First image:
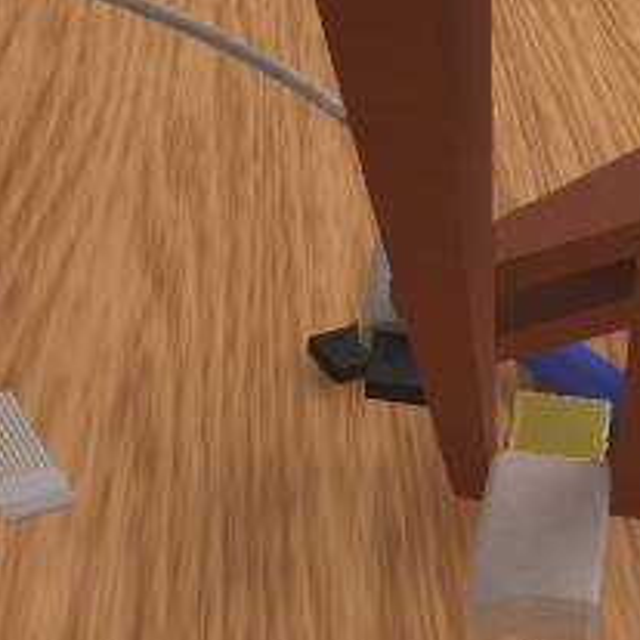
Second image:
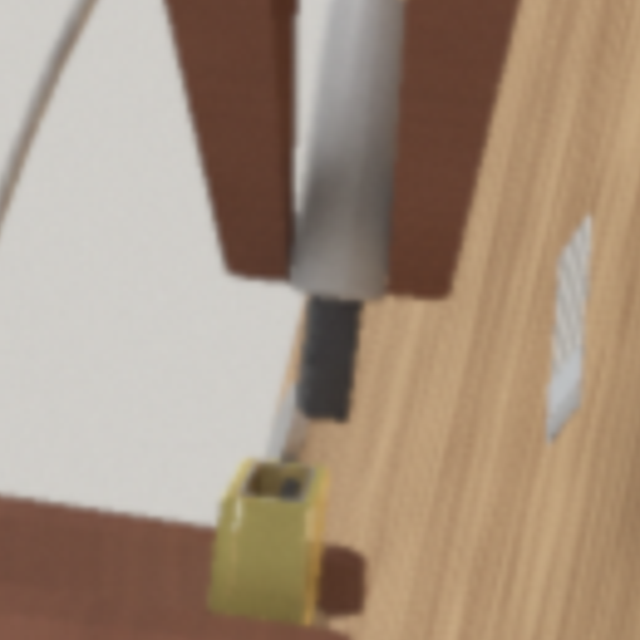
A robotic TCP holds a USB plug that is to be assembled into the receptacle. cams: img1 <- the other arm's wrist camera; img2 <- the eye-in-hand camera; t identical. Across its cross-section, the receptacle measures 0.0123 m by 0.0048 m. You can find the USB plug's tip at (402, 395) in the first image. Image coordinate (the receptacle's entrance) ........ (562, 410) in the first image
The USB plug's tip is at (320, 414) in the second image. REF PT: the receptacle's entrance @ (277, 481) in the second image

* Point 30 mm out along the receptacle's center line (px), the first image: (581, 285)
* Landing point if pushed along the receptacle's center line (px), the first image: (401, 398)
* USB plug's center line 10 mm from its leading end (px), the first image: (408, 351)
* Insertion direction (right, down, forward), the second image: [-0.12, 0.99, 0.12]
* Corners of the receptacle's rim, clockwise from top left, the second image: (257, 462), (311, 468), (299, 501), (241, 495)

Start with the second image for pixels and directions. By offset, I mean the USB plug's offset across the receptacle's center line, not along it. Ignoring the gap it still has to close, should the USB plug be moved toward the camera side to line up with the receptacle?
Yes

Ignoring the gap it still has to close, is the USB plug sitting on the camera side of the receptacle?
No

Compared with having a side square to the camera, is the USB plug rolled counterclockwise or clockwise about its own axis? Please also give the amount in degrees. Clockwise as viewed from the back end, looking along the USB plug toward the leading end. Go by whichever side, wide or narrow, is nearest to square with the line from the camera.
Counterclockwise, 6 deg

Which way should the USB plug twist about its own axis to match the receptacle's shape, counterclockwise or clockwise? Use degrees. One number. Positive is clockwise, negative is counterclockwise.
9

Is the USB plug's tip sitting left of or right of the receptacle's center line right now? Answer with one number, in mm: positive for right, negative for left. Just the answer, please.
3.3

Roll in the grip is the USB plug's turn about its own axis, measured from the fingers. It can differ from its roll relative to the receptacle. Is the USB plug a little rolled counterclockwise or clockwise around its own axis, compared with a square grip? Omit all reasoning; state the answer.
Counterclockwise

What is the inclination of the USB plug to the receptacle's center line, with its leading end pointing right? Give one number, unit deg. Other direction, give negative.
-1
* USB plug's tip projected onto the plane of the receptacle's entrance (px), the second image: (319, 422)
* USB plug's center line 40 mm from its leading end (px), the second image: (369, 17)

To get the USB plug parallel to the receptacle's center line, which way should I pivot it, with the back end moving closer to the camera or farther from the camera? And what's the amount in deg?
Closer, 6 deg

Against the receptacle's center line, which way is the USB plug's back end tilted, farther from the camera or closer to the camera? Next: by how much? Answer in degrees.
Farther, 6 deg
